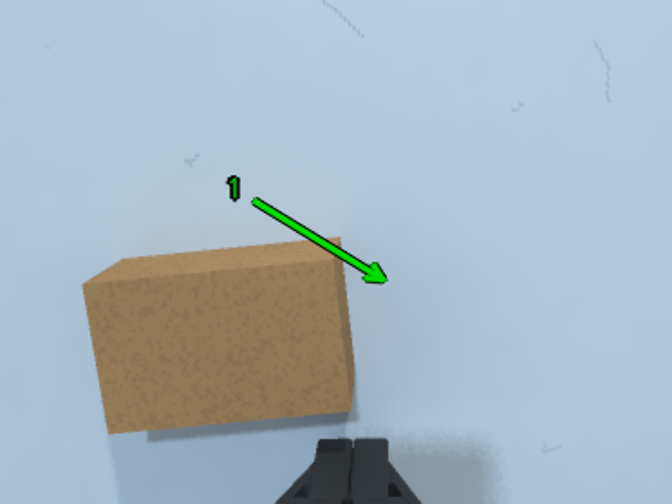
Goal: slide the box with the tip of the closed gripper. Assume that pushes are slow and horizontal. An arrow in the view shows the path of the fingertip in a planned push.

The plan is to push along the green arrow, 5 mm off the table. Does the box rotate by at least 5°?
Yes
